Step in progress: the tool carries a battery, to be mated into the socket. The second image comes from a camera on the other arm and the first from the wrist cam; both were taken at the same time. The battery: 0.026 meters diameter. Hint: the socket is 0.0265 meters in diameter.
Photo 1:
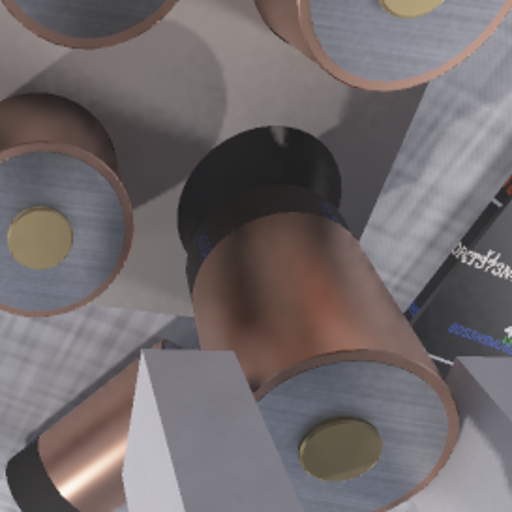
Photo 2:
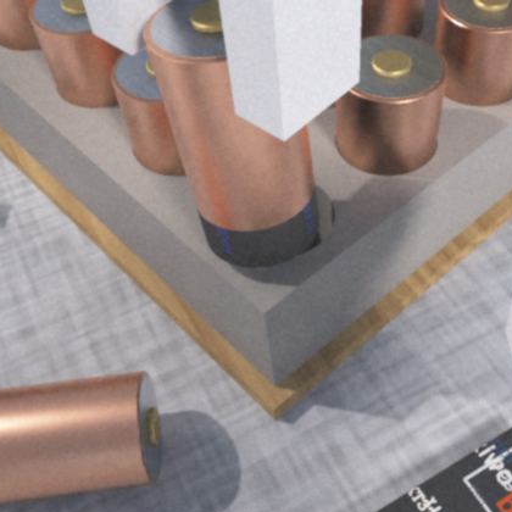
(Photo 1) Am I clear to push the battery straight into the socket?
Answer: No. Swing the battery's tail end 5.3° right, pivoting on its tip. Move the battery 2 mm left and 7 mm up in the image. Then guide it straight in.
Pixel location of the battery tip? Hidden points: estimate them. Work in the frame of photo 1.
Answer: (265, 260)
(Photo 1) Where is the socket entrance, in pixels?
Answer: (258, 208)
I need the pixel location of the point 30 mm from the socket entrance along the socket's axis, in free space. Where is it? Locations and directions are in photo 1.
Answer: (315, 294)
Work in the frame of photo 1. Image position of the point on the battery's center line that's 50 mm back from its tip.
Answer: (338, 446)
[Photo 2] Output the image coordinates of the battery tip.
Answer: (262, 226)
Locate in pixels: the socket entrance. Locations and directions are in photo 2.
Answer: (279, 215)
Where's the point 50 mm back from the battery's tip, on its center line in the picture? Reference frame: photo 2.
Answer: (217, 19)
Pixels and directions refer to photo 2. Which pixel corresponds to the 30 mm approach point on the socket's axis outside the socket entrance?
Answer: (269, 113)
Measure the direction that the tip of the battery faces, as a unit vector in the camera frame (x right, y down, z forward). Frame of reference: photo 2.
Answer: [0.09, 0.64, 0.77]
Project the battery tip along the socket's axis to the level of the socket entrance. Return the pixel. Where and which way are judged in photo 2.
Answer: (264, 237)
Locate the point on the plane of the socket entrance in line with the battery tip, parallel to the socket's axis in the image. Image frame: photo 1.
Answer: (259, 250)
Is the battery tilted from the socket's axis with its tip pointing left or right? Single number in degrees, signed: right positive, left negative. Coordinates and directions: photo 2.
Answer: 3.6
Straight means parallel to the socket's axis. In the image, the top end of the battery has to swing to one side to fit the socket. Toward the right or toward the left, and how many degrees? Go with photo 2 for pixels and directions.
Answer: Toward the right, 3.6°
